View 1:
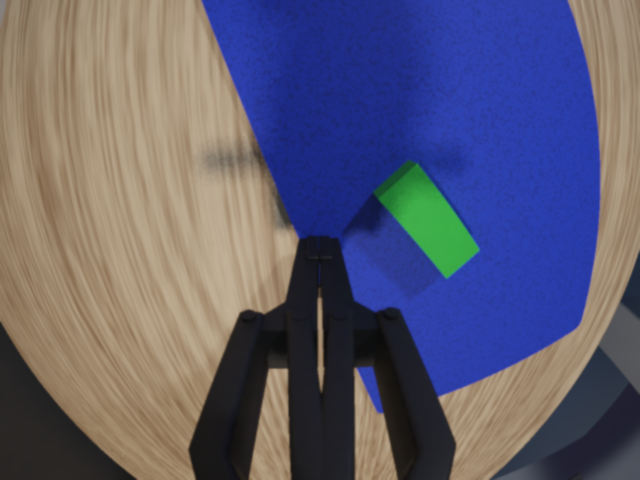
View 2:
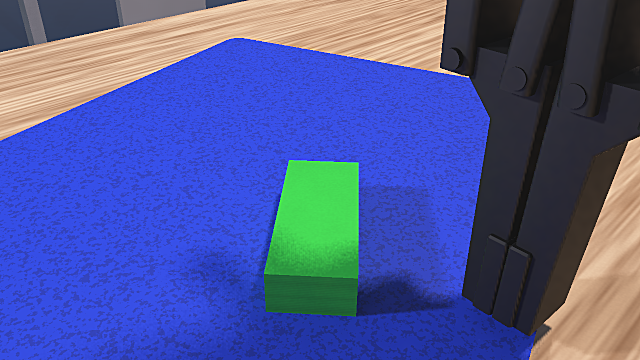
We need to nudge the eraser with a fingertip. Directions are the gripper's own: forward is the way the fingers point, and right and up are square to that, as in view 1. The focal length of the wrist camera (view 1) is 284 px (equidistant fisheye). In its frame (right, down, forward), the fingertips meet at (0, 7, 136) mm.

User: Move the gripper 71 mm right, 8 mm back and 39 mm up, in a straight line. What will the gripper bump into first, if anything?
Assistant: The eraser
